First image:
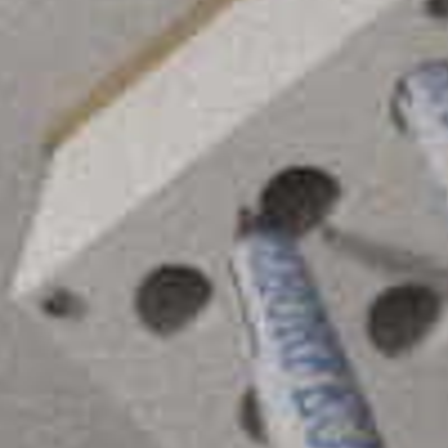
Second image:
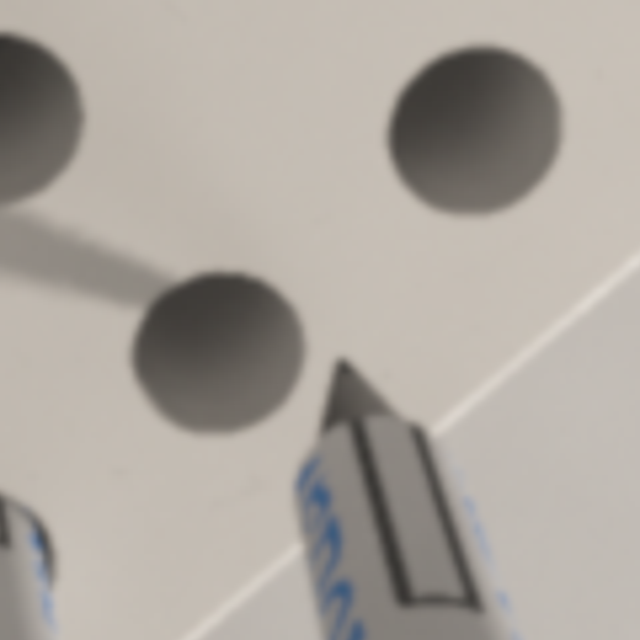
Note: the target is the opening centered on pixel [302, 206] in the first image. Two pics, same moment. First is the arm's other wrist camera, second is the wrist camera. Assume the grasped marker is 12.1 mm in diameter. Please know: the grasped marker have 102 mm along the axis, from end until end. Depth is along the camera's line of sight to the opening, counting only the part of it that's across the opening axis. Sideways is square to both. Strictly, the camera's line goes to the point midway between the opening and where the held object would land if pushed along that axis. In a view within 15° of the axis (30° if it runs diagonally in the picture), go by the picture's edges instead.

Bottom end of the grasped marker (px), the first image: [243, 207]
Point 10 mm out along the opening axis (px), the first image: [307, 232]
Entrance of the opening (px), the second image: [218, 353]
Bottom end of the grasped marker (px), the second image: [341, 364]
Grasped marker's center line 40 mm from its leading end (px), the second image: [411, 614]
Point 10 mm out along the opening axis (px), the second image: [241, 404]
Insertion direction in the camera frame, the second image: [-0.07, -0.24, 0.97]
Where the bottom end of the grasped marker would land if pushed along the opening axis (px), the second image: [335, 354]
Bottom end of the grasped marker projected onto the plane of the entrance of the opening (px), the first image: [242, 201]

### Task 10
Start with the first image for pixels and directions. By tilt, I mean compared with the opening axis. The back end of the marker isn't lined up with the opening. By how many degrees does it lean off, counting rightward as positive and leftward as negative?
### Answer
+6°

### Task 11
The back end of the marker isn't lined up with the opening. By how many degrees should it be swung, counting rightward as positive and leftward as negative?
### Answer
-6°

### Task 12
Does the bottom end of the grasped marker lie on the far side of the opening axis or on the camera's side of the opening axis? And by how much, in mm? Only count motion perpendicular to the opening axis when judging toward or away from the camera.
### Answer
Camera's side, 1.9 mm

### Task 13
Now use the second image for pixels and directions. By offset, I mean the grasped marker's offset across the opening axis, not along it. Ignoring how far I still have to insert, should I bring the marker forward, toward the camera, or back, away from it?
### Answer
I should bring it forward.
